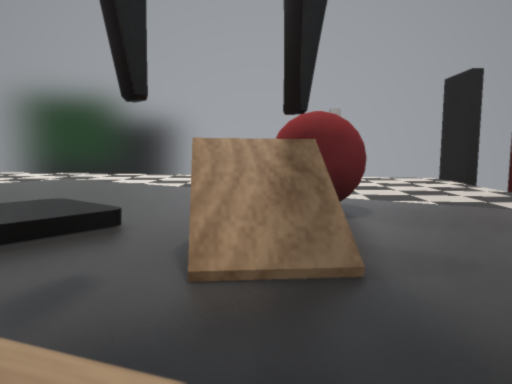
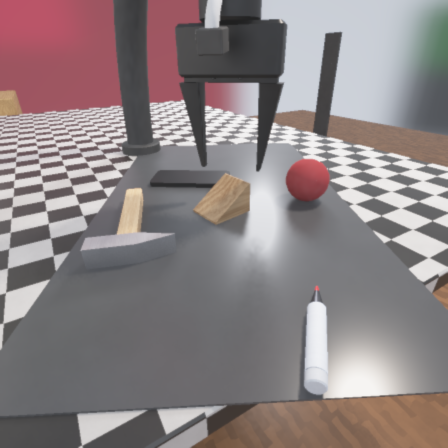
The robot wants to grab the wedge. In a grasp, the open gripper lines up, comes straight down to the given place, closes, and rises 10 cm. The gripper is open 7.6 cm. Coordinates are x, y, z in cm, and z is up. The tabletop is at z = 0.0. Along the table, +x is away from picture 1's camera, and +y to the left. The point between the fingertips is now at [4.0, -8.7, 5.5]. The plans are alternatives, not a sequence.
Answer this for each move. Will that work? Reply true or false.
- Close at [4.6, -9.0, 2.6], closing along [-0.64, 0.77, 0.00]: false
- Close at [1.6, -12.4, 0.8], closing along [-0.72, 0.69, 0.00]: false
